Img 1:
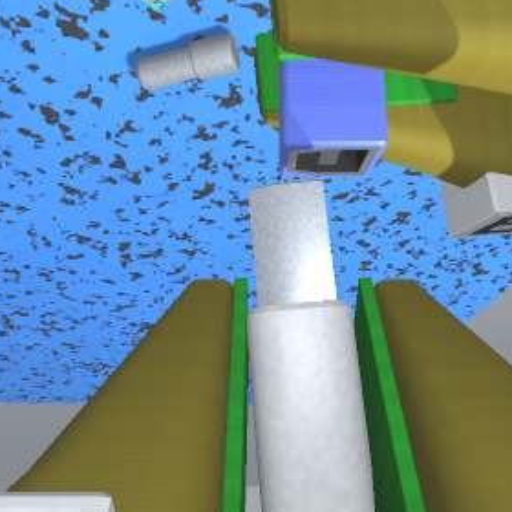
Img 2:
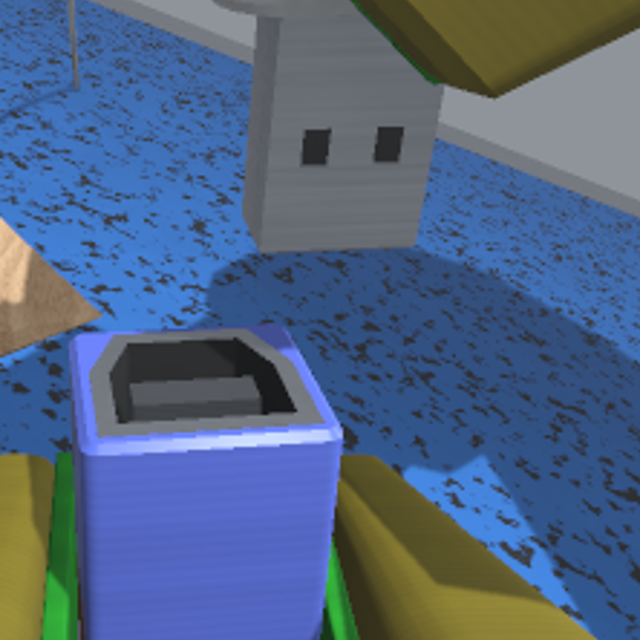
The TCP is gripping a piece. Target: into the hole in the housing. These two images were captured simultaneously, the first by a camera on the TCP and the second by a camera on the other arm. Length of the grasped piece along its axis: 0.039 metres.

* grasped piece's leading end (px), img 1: [283, 192]
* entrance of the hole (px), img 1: [329, 162]
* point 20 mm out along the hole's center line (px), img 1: [334, 335]
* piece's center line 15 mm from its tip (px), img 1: [298, 340]
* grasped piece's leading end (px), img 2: [317, 221]
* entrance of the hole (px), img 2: [194, 377]
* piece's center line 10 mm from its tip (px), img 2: [340, 33]
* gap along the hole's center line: 6 mm
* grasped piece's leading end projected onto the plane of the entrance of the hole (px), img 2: [308, 318]
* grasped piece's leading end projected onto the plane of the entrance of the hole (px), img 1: [282, 139]
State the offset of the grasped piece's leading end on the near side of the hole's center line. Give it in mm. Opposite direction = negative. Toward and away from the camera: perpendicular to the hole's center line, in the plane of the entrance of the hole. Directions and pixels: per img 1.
8
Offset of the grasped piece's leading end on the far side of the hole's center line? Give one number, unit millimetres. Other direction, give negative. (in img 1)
-8
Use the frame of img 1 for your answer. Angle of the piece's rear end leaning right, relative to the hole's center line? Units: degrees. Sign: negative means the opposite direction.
5
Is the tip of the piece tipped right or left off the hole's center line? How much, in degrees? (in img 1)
5° left
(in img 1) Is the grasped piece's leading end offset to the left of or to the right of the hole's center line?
left
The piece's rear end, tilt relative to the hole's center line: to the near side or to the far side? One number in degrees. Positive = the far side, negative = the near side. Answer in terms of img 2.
-5
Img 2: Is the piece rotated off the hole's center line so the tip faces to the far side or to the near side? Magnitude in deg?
5° to the far side
